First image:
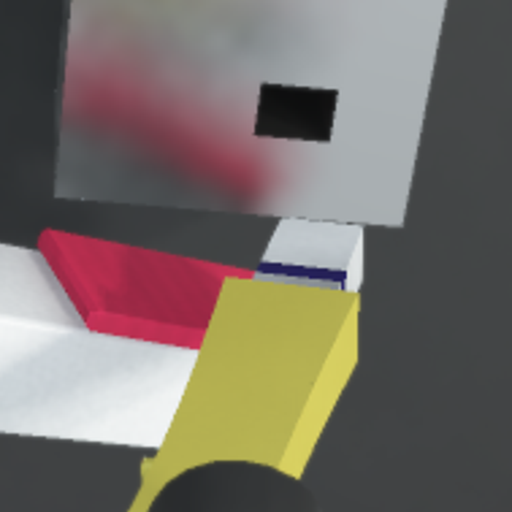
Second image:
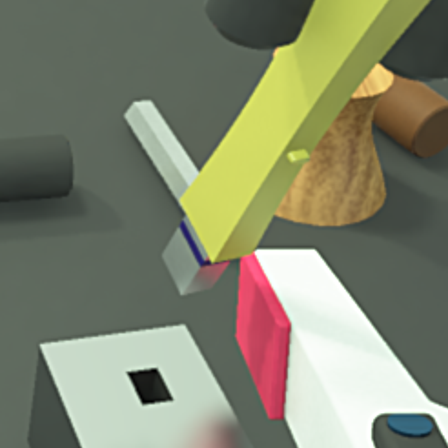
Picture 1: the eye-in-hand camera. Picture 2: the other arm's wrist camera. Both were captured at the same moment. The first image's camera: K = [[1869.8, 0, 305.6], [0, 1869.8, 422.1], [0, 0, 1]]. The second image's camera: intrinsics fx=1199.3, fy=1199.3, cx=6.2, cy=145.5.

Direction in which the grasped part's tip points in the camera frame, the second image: [-0.23, 0.61, 0.76]
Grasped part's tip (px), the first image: (323, 246)
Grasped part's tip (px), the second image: (185, 272)
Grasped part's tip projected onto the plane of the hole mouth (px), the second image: (162, 383)
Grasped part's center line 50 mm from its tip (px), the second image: (335, 39)
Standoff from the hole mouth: 23 mm
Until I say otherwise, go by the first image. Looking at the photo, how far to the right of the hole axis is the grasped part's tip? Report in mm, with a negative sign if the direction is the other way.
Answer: -1
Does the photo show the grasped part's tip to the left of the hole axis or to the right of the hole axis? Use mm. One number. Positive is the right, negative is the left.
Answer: -1
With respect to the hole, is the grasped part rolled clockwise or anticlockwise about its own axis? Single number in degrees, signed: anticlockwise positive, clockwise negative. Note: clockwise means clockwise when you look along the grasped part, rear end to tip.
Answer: 8.2
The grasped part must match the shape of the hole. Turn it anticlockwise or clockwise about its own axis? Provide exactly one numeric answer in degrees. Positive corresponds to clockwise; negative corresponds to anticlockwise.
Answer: 8.2
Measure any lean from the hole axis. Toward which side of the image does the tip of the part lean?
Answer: Right
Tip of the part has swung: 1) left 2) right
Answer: 2
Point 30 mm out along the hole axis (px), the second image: (180, 235)
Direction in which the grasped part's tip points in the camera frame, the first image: [0.22, -0.56, 0.80]
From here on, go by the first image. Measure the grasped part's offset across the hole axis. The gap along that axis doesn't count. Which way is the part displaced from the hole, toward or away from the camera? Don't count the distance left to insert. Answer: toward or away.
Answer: away
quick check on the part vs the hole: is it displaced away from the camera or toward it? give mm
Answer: away from the camera, 2 mm
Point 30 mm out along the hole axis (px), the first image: (334, 265)
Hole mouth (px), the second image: (149, 386)
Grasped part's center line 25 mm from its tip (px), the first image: (251, 411)
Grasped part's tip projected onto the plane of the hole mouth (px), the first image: (295, 134)
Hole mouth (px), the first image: (295, 113)
